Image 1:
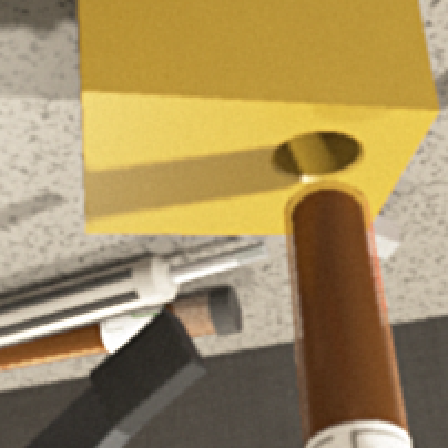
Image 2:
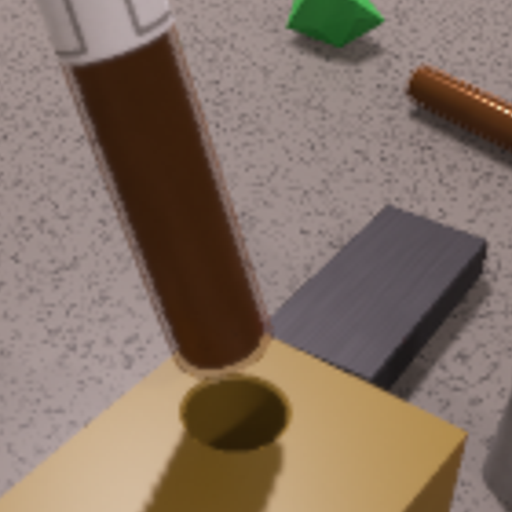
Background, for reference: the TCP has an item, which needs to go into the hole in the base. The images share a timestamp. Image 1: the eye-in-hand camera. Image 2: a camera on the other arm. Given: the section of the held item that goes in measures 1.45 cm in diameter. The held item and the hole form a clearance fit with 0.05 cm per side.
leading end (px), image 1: (326, 209)
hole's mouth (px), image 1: (317, 157)
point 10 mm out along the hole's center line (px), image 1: (324, 208)
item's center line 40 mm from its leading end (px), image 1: (351, 408)
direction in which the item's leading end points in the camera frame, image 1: [-0.13, -0.80, 0.59]
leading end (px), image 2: (225, 349)
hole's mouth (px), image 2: (235, 411)
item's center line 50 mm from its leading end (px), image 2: (107, 15)
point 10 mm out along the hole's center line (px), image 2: (236, 359)
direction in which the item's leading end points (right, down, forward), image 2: [0.23, 0.74, 0.63]
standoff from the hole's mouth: 11.1 mm
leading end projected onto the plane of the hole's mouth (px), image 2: (225, 407)
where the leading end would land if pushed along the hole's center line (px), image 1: (318, 152)
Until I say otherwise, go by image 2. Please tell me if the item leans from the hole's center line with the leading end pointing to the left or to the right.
right
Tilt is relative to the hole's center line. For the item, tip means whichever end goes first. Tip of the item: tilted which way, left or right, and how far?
17° to the right
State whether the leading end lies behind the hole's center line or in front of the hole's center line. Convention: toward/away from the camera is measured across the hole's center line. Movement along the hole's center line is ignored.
behind
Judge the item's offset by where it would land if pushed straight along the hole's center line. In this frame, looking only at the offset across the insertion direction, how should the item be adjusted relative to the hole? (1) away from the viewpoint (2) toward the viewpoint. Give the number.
2
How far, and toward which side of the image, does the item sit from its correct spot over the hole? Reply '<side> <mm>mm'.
left 1.5mm
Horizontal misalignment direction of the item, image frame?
left
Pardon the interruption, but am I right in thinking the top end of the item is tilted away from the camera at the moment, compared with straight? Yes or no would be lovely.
Yes
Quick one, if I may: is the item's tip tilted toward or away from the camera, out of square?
Toward
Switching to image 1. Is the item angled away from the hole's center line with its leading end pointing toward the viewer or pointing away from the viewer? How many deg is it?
away, 18°
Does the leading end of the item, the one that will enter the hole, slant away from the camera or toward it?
away
